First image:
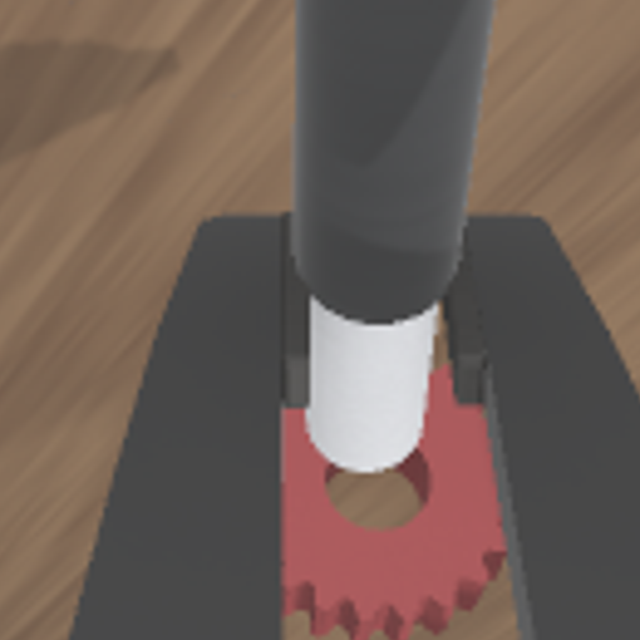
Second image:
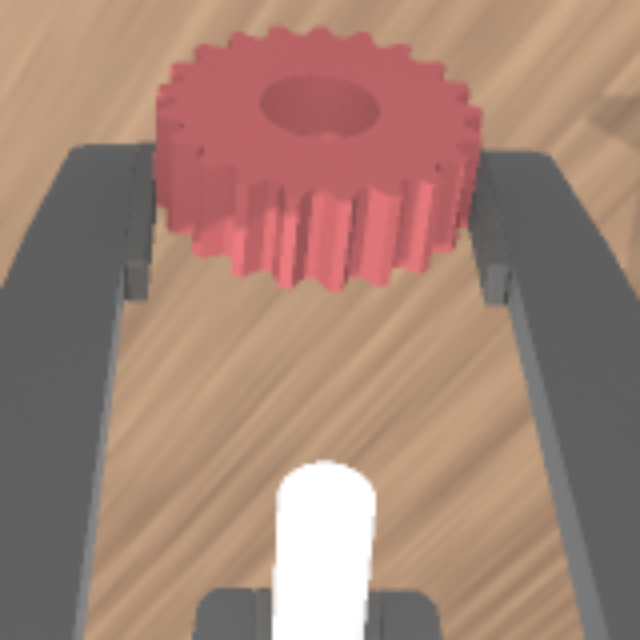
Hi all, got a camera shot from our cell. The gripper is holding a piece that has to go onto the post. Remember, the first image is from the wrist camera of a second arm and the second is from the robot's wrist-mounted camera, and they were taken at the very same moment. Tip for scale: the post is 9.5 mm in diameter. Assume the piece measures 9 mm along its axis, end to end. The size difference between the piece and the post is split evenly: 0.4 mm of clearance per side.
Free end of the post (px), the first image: [364, 418]
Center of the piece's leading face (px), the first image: [378, 479]
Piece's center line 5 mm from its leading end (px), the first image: [373, 497]
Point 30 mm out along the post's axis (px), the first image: [354, 557]
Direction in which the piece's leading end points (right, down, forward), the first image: [0.03, -0.46, -0.89]
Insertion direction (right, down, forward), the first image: [-0.01, -0.51, -0.86]
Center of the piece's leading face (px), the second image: [311, 192]
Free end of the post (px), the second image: [326, 499]
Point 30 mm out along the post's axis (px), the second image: [342, 263]
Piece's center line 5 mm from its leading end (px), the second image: [316, 145]
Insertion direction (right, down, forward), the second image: [-0.02, 0.80, 0.61]
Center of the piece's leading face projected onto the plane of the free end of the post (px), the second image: [299, 434]
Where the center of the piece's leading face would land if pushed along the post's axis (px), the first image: [391, 327]

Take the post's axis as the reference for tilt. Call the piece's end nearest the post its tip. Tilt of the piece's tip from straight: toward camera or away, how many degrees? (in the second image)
Toward, 3.8°

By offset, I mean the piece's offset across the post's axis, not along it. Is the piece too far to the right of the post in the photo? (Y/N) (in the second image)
N

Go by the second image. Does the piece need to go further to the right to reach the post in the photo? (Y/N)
Y

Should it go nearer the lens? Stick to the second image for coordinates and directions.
Yes

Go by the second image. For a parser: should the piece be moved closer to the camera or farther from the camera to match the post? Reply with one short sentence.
It should be moved closer to the camera.

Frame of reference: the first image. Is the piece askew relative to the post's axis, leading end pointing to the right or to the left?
Right
